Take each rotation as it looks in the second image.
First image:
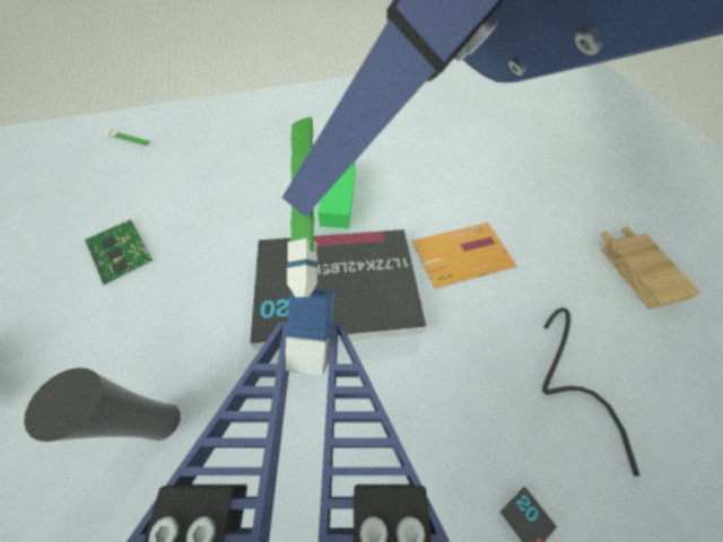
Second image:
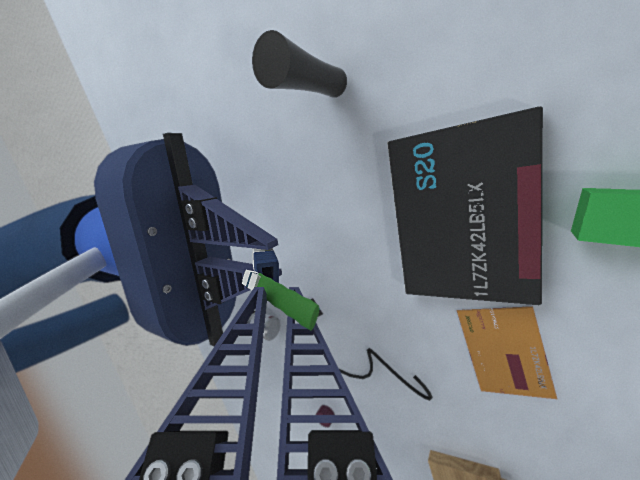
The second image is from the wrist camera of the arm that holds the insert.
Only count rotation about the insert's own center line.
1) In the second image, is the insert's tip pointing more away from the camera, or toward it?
Away

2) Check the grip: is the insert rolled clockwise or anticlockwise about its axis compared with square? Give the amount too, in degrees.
Clockwise, 22°
